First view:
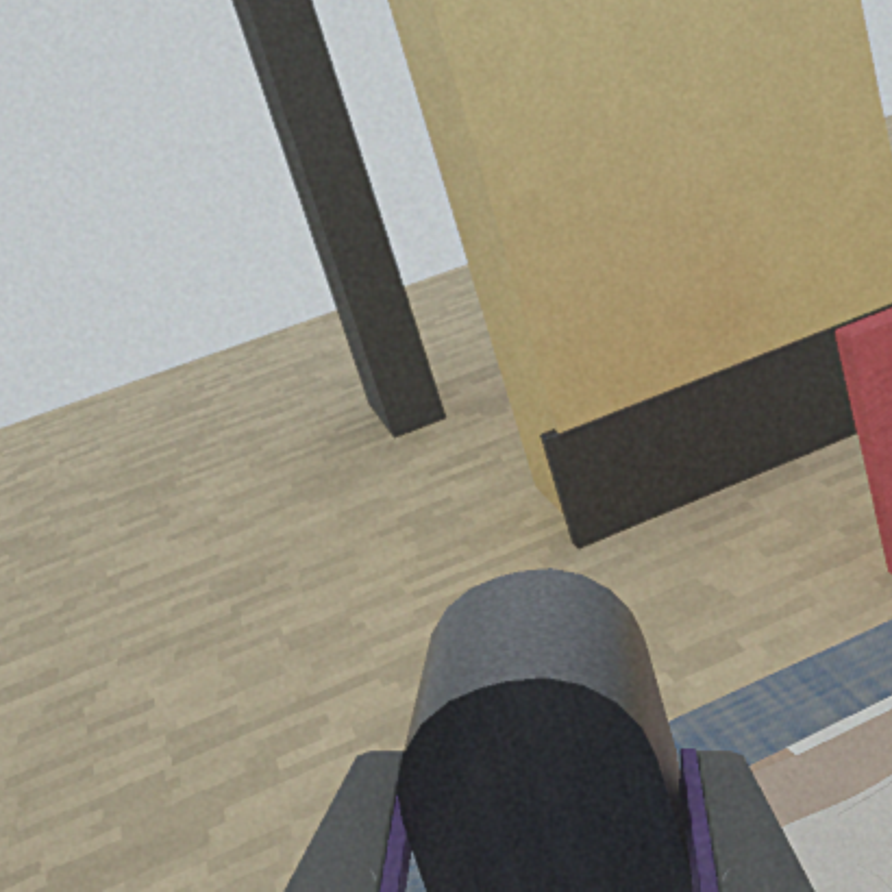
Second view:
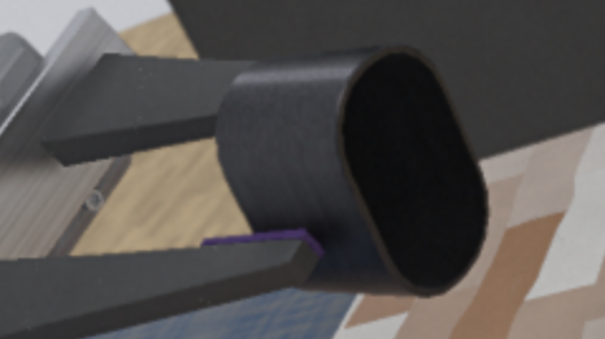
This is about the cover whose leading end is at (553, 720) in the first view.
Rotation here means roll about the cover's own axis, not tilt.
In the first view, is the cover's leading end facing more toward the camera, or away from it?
away
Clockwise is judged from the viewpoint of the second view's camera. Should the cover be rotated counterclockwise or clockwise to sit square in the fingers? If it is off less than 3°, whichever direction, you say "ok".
counterclockwise
